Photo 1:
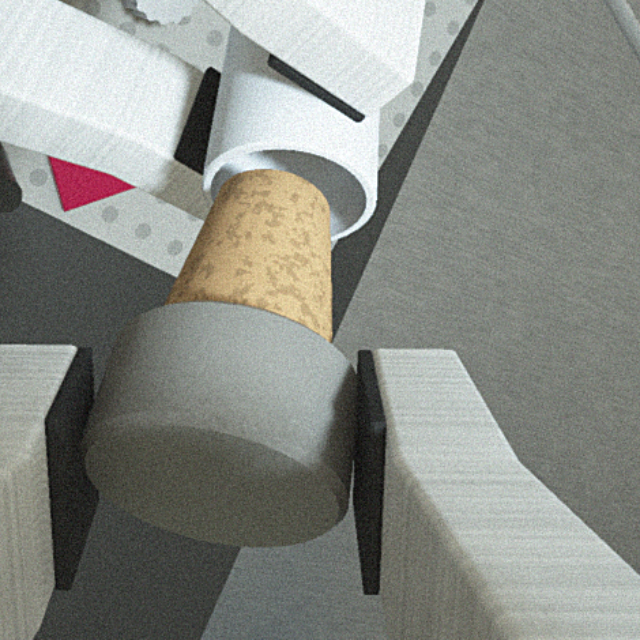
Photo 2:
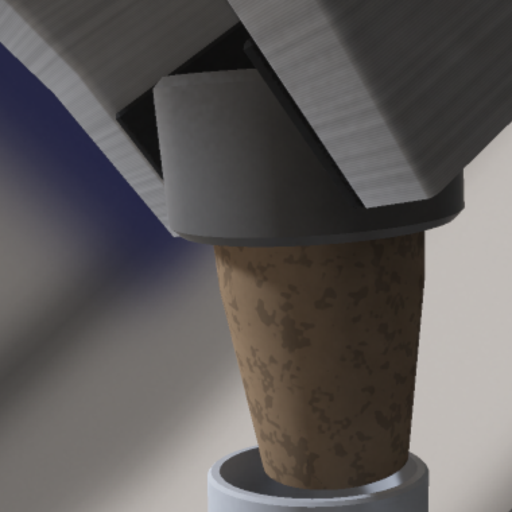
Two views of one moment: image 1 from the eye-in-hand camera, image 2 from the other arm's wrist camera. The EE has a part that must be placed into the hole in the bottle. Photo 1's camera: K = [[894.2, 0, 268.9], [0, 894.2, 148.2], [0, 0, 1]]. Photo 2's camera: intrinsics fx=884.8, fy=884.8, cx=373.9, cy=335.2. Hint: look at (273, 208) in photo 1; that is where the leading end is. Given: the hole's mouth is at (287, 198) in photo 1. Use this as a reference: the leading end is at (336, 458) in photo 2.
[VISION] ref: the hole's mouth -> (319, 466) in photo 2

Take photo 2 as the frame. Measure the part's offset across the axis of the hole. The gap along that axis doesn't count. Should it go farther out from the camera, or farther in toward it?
Farther out from the camera, 1.1 mm.
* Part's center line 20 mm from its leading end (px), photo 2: (323, 285)
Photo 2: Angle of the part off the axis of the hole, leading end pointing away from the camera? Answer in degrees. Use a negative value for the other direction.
6.7
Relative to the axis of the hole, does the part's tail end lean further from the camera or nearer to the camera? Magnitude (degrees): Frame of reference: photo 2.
Nearer, 6.7 degrees
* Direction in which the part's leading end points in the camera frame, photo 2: [0.06, 0.96, 0.27]
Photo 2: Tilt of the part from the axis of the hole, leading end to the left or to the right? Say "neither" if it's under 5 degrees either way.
neither
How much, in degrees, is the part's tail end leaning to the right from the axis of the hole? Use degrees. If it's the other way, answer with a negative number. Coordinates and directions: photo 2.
-3.6
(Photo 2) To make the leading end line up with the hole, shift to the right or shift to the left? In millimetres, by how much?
Left, 2.0 mm
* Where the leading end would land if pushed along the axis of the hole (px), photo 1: (274, 201)
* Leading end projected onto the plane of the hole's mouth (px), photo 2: (336, 468)
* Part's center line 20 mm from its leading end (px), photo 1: (247, 324)
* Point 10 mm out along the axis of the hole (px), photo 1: (281, 257)
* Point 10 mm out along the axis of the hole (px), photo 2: (318, 380)
